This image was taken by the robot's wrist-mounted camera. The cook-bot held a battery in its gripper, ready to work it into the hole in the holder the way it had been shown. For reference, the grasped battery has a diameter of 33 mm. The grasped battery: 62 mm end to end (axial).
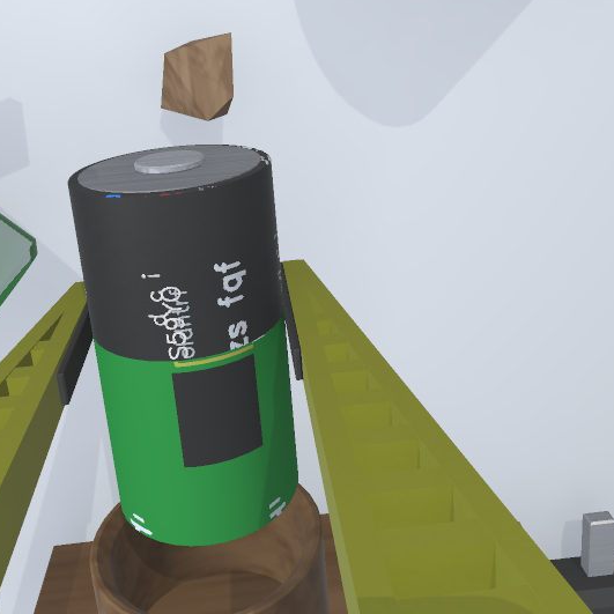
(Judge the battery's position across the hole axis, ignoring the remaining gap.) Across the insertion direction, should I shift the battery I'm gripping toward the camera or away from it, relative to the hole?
I should shift it toward the camera.

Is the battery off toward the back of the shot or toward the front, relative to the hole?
Toward the back

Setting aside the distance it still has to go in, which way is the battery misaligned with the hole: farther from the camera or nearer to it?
Farther

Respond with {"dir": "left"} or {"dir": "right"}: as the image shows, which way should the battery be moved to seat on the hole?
{"dir": "left"}

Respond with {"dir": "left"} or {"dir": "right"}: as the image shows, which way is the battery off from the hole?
{"dir": "right"}

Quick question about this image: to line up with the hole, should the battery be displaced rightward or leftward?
It should be displaced leftward.
